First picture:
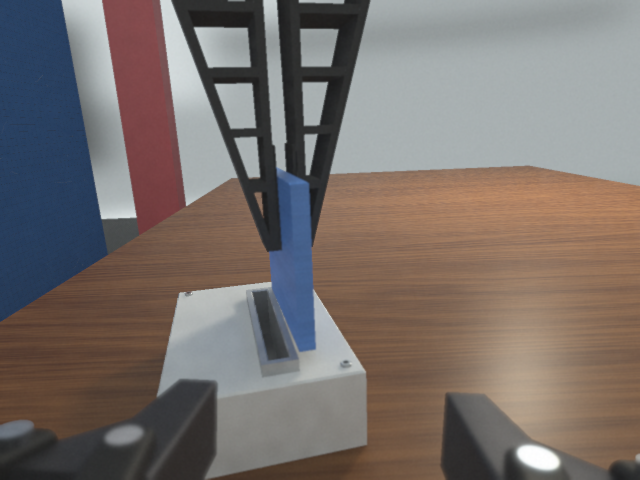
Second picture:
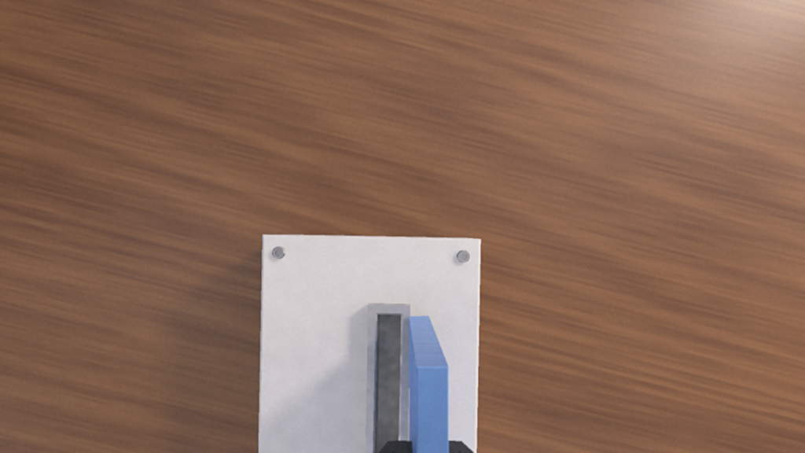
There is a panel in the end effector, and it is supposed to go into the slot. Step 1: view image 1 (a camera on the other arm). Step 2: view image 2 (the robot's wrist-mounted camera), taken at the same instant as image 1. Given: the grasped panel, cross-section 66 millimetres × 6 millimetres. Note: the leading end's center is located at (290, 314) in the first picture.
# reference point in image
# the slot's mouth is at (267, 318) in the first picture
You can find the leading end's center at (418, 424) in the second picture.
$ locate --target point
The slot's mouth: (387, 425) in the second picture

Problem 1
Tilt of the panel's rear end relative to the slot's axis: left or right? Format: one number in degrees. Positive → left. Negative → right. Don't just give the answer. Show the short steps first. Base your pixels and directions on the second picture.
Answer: Leading end at (418, 424)
10 mm back along its center line: (420, 437)
If it were straight, that would be at (420, 438)
The difference has a component of 0.2 px right
At about 3.52 px/mm, that's 0.2 / 3.52 = 0.1 mm
Its rear end leans asin(0.1 / 10) = 1° that way, so its leading end points left
Answer: -1
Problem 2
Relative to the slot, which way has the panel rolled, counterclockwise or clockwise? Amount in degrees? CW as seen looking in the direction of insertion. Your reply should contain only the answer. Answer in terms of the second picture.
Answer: 1 deg counterclockwise
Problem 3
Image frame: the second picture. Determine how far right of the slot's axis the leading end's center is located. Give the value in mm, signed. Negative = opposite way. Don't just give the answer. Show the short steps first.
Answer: Leading end at (418, 424), slot at (387, 425)
Gap along the axis ≈ 0.2 mm
Pushed straight in, it lands at (418, 424)
Its miss has a component of 31.9 px right
Scale that way ≈ 3.29 px/mm
Offset = 31.9 / 3.29 = 9.7 mm
Answer: 9.7
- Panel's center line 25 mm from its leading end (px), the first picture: (286, 257)
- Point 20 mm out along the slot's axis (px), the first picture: (263, 273)
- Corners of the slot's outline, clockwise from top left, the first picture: (252, 291), (266, 289), (289, 356), (268, 359)
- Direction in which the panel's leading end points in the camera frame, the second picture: [-0.01, 0.00, 1.00]
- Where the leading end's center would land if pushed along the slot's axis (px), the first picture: (290, 314)
